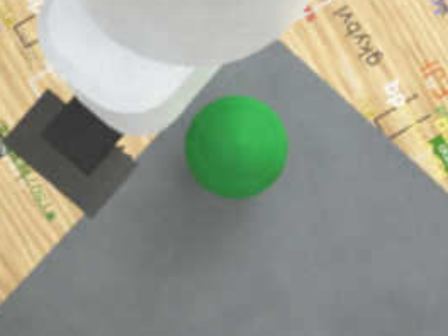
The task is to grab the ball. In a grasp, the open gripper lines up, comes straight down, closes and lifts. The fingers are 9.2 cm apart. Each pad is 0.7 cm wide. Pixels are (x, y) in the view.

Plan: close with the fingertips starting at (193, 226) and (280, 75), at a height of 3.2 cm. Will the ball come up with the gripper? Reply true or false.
true
